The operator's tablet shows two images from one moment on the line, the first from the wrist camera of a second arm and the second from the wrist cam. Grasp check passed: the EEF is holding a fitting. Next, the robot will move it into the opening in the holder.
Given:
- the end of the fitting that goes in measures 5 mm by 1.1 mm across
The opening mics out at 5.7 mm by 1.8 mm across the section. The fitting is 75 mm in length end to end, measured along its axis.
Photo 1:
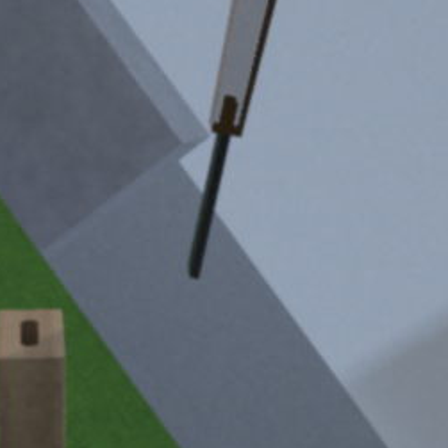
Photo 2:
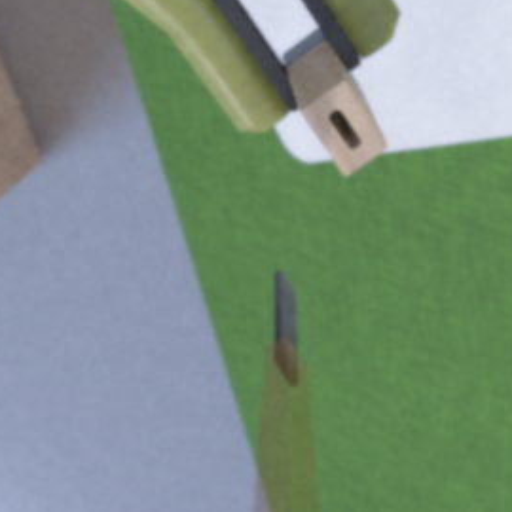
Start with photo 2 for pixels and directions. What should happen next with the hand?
Swing the fitting's rear end 8 degrees right and 6 degrees closer to the camera, pivoting on its tip. Turn it 7 degrees counterclockwise, as seen from its rear end. Move the fitting 13.1 mm right and 17.2 mm closer to the camera. Then slide it straight in.
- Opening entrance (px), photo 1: (29, 332)
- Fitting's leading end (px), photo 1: (193, 271)
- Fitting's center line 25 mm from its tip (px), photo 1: (245, 35)
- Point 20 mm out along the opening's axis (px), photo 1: (27, 135)
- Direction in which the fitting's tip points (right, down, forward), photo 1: [-0.14, 0.91, 0.39]
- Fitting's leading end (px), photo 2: (285, 283)
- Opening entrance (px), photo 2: (345, 129)
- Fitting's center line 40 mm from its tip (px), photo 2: (288, 496)
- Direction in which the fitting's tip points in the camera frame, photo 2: [0.03, -0.71, 0.70]
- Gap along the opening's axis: 0.9 mm
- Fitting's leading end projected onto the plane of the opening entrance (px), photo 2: (284, 280)
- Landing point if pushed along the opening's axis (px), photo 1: (192, 278)
